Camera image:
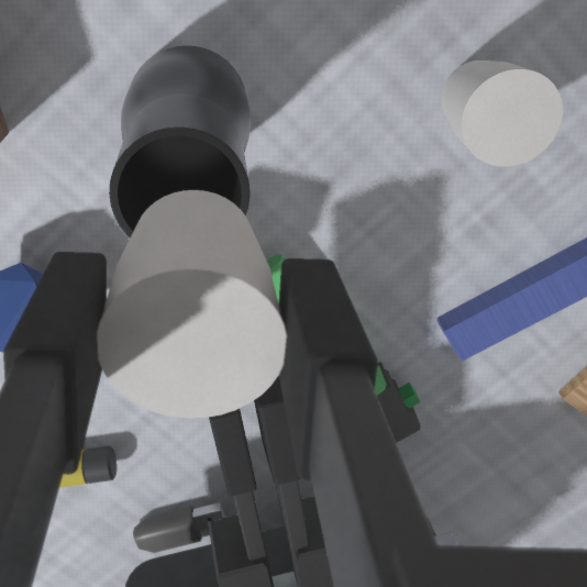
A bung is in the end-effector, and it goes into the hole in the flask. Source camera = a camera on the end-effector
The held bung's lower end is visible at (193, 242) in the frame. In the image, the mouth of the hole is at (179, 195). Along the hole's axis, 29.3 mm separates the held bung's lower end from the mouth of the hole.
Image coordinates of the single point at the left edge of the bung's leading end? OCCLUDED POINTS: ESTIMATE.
(134, 239)
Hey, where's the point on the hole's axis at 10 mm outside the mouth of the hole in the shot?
(178, 212)
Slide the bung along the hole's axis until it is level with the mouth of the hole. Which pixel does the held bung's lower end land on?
(195, 188)
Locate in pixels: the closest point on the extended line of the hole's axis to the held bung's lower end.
(174, 251)
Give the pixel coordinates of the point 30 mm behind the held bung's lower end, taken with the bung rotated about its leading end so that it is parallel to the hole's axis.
(191, 325)
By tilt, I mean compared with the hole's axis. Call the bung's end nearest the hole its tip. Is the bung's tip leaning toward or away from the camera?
It's leaning toward the camera.
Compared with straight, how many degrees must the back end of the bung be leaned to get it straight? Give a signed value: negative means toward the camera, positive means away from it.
-7°
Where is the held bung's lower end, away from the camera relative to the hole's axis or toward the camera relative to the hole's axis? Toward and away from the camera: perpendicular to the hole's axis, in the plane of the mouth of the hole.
toward
